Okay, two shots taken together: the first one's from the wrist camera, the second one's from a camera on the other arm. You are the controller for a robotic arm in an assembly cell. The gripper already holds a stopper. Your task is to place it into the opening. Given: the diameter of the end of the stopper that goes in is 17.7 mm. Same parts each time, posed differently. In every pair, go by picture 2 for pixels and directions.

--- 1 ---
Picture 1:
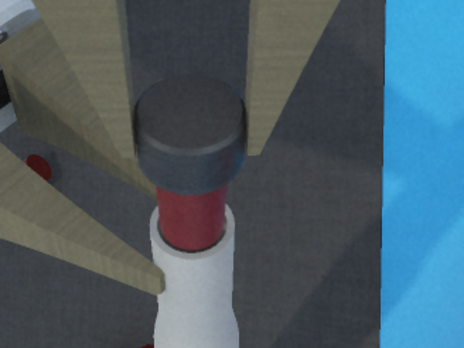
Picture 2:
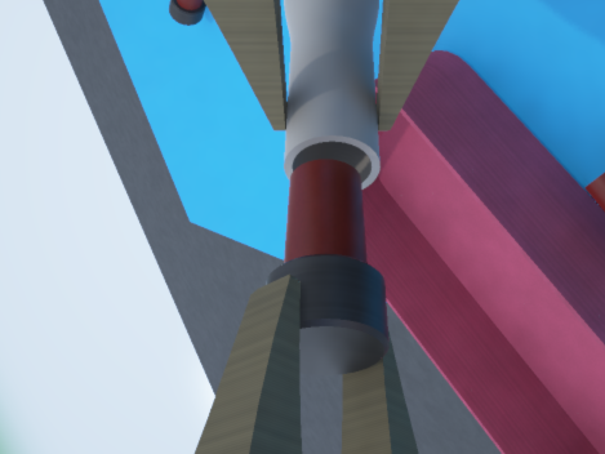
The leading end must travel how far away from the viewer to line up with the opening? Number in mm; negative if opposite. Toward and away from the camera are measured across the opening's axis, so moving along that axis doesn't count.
-1.4
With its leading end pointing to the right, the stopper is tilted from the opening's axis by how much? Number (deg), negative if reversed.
0
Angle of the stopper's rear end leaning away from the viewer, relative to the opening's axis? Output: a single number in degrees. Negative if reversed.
1
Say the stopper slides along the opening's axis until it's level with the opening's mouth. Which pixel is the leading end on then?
(325, 171)
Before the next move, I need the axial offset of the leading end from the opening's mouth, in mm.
3.1

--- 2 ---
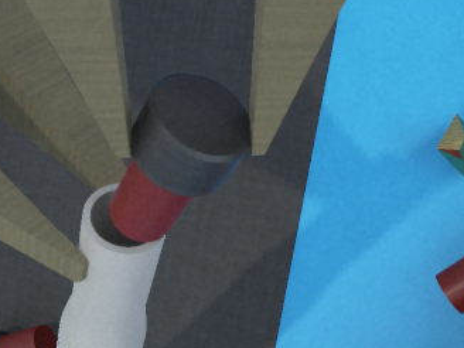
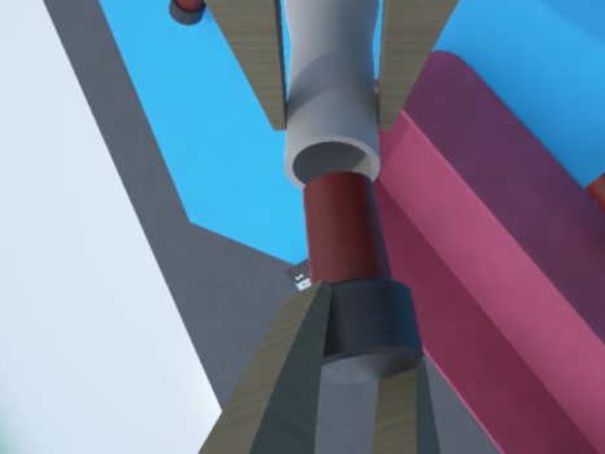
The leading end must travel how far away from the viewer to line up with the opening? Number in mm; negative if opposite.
-3.3
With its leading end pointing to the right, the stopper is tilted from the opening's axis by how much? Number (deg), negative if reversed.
-7
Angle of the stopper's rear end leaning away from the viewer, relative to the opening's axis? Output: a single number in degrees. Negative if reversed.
10
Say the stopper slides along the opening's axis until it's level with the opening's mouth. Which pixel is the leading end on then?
(337, 176)
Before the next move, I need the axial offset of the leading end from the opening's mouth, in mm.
3.8
